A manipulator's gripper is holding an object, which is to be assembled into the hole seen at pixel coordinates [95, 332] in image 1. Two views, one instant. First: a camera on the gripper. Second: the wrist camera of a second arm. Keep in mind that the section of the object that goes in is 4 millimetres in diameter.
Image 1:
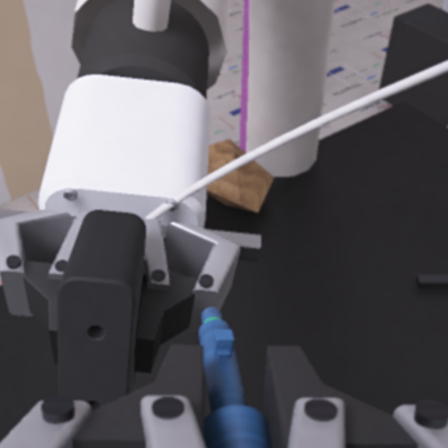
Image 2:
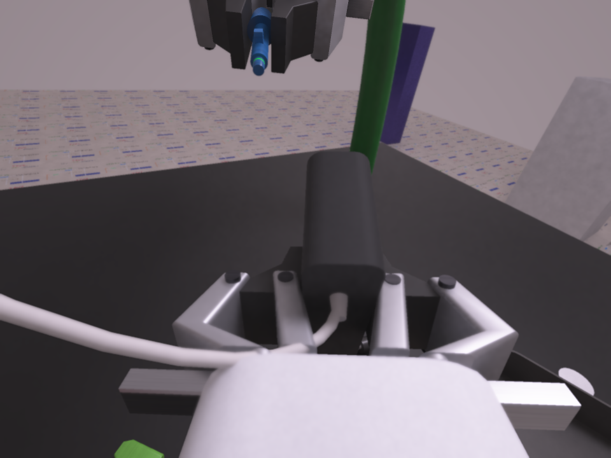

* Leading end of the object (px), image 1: x=211, y=315
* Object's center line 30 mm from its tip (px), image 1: x=230, y=415
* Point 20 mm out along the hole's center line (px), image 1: x=84, y=381
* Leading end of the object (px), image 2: x=258, y=70
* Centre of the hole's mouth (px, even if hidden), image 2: x=335, y=188
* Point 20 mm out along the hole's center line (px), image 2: x=333, y=152
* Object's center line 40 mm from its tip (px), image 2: x=262, y=26
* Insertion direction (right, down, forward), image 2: [-0.04, 0.78, -0.62]
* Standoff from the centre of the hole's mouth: 28.0 mm
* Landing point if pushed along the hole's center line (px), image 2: x=245, y=116
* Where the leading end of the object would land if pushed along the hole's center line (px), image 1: x=209, y=251
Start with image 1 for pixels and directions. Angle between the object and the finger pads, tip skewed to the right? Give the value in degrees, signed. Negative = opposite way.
-5.2
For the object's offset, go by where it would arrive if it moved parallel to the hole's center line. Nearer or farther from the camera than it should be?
nearer
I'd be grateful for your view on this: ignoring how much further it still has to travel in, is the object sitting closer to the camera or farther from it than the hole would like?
closer
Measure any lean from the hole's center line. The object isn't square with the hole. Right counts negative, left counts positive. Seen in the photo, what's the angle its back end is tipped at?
-5.3°
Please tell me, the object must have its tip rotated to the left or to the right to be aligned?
To the right.
